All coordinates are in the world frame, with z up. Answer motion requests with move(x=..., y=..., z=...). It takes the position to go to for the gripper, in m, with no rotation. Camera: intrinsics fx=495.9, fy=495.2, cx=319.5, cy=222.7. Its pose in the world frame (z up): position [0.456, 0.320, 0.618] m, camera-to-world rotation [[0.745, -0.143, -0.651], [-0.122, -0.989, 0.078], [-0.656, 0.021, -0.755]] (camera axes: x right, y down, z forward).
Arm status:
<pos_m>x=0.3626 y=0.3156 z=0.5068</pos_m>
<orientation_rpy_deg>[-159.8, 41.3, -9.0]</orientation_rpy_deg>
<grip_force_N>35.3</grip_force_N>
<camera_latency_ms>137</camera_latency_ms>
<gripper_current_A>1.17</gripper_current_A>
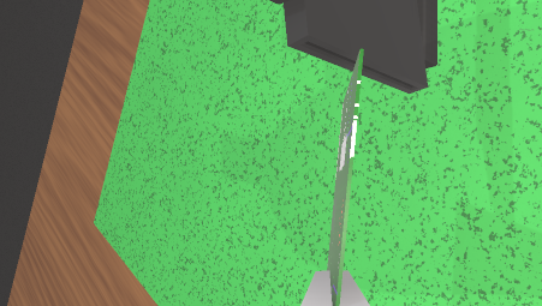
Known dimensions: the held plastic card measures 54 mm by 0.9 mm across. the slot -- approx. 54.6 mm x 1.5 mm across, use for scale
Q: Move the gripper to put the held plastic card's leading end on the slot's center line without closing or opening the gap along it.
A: move(x=0.3627, y=0.3153, z=0.4981)
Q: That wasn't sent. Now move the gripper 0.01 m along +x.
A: move(x=0.3726, y=0.3156, z=0.5068)
